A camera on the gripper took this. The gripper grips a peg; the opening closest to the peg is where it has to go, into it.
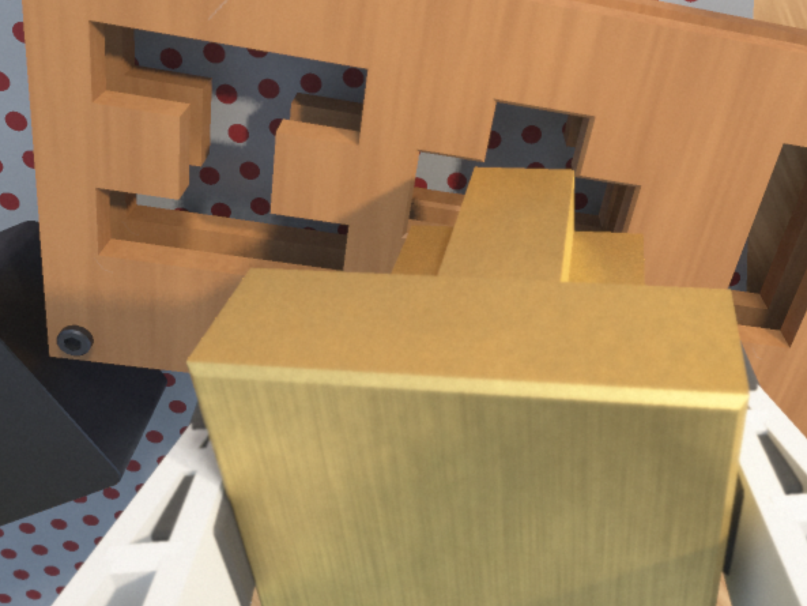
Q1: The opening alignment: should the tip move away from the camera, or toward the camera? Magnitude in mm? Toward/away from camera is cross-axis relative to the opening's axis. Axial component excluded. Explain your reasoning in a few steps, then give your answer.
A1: Tip at [526, 268], opening at [520, 212]
Gap along the axis ≈ 12.2 mm
Pushed straight in, it lands at [522, 235]
Its miss has a component of 23.3 px away from the camera
Scale that way ≈ 4.53 px/mm
Offset = 23.3 / 4.53 = 5.1 mm
Final answer: toward, 5.1 mm
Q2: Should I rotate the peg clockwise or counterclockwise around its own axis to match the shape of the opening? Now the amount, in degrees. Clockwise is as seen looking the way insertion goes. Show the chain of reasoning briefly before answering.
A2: Across its tip, its midline runs from [416, 264] to [640, 273]
Matched to the opening, that would run from [416, 242] to [636, 294]
So it's rolled about 13° counterclockwise
Final answer: clockwise, 13°
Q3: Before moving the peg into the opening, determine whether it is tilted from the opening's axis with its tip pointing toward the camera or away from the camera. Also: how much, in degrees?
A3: toward, 2°
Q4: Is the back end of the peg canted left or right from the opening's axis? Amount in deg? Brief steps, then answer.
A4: Tip at [526, 268]
50 mm back along its center line: [486, 488]
If it were straight, that would be at [552, 477]
The difference has a component of 67.7 px left
At about 7.77 px/mm, that's 67.7 / 7.77 = 8.7 mm
Its back end leans asin(8.7 / 50) = 10° that way, so its tip points right
Final answer: left, 10°
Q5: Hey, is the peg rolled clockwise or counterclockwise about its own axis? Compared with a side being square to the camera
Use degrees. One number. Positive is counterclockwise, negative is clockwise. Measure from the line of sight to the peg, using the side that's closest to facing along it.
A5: 10
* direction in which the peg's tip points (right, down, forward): [0.12, -0.51, 0.85]
